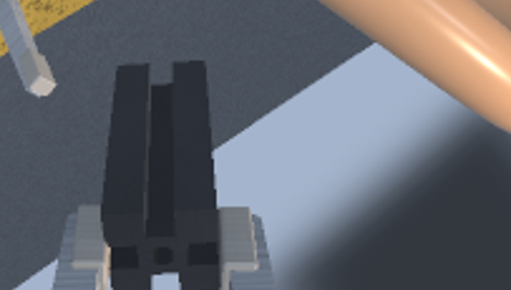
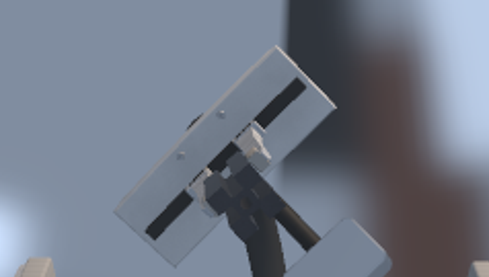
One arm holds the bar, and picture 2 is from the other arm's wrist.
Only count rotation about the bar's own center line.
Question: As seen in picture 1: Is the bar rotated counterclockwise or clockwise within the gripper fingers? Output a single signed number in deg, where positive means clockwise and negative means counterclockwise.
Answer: -4.6
